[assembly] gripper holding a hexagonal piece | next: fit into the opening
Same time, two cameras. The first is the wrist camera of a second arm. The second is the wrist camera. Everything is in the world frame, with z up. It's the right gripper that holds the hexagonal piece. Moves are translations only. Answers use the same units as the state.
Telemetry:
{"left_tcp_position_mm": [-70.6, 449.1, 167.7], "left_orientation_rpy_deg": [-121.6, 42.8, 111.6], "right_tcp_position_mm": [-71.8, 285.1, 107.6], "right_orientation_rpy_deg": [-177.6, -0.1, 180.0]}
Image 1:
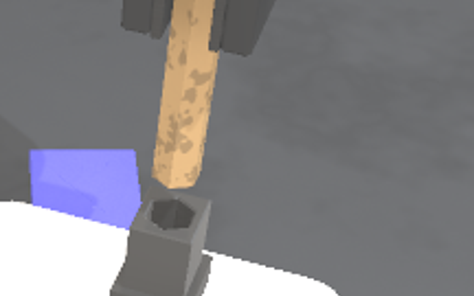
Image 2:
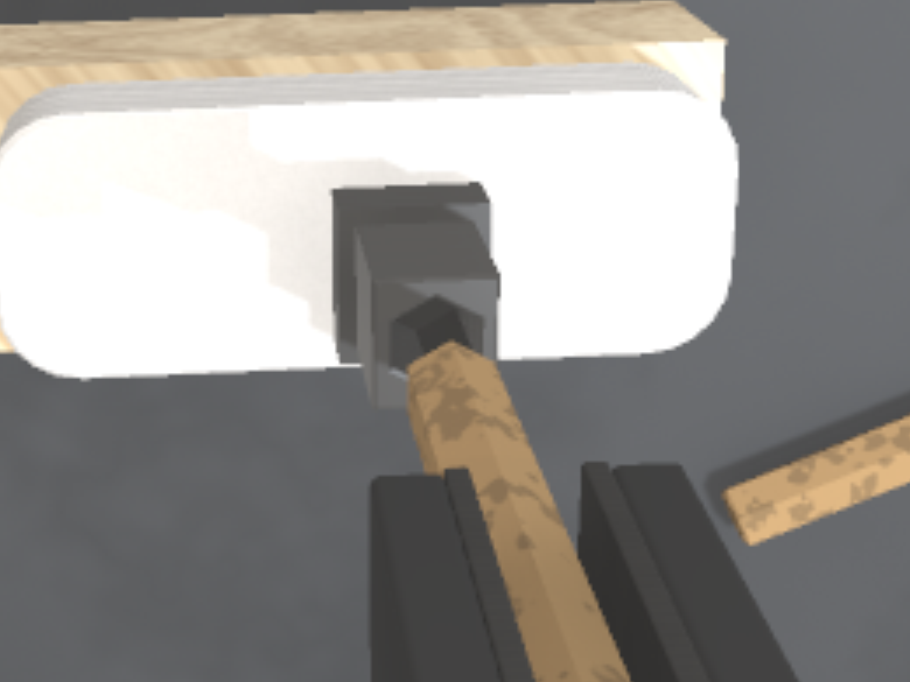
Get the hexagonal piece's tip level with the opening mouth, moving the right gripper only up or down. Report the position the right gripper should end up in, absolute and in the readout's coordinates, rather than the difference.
[-71.8, 285.1, 97.9]

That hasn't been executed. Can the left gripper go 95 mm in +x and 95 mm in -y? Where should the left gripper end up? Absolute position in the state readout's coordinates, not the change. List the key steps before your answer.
Now at [-70.6, 449.1, 167.7]
Move by [95.0, -95.0, 0.0]
x: -70.6 + 95.0 = 24.4
y: 449.1 - 95.0 = 354.1
z: 167.7 + 0.0 = 167.7
Answer: [24.4, 354.1, 167.7]

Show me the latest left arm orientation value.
[-121.6, 42.8, 111.6]
